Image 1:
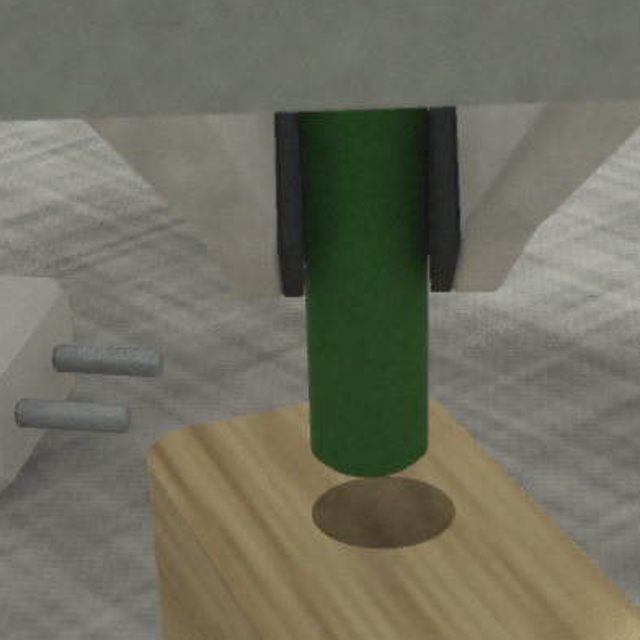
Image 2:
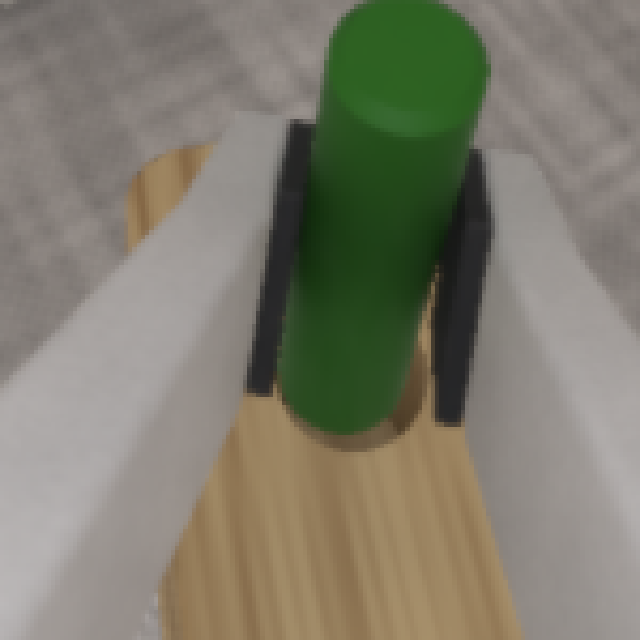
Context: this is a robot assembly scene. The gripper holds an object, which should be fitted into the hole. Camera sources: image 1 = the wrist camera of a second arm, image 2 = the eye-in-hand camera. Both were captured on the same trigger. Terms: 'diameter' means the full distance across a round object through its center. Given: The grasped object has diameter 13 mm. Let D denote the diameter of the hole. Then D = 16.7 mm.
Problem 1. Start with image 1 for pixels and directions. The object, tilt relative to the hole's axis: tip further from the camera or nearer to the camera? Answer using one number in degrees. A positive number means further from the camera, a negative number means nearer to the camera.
0

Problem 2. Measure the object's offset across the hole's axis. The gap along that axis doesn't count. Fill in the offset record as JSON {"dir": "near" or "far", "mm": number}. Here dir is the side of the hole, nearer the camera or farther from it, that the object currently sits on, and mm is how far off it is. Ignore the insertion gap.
{"dir": "near", "mm": 5.1}

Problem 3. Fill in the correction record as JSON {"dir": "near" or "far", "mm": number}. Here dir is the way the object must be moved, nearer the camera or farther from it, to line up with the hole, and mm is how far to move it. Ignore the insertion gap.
{"dir": "far", "mm": 5.1}
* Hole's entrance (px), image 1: (383, 511)
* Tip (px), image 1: (369, 454)
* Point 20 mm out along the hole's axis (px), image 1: (381, 355)
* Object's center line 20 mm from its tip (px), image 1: (366, 288)
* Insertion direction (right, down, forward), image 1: [0.04, 0.85, 0.52]
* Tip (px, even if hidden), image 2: (341, 372)
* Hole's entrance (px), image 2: (352, 370)
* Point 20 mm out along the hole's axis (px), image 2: (372, 280)
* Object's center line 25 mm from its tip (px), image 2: (368, 248)
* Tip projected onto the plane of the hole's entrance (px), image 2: (331, 417)
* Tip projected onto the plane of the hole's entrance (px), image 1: (371, 534)
